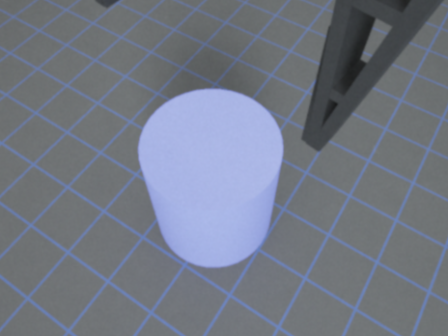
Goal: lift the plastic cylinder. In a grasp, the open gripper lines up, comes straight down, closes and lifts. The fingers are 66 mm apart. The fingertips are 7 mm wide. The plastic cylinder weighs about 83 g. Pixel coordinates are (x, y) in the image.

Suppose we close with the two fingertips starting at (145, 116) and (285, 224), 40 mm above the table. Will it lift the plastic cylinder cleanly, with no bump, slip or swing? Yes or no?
Yes
